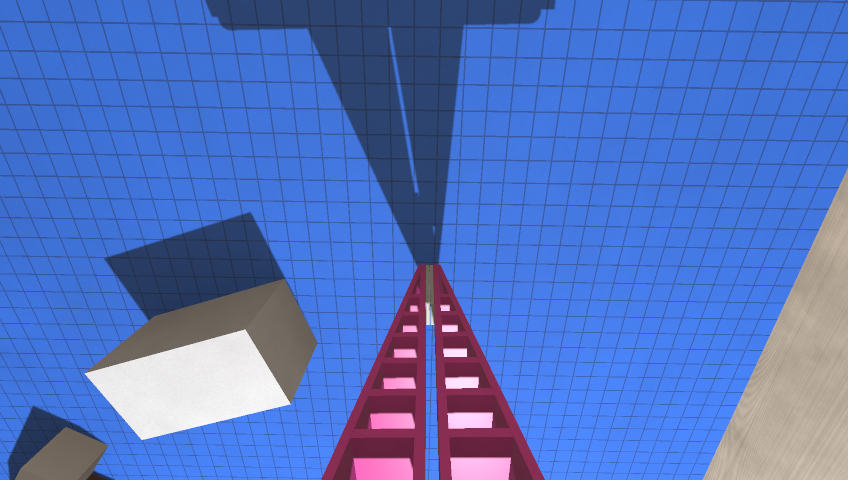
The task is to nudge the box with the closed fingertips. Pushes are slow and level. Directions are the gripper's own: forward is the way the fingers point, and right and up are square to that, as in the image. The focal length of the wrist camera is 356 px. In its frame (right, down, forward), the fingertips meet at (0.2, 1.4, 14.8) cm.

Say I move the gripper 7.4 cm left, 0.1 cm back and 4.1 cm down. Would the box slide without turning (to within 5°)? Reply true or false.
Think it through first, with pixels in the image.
The push goes from (429, 274) to (270, 355).
In the image, it goes mostly left.
The center of mass is at (216, 356). Projected to the push's height, it's at (230, 337).
The push's line passes below the center of mass.
Pushing left, below the center of mass, turns it clockwise.
Answer: false

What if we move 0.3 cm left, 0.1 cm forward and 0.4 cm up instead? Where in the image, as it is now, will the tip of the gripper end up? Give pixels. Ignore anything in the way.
(421, 264)

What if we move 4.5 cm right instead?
(537, 273)
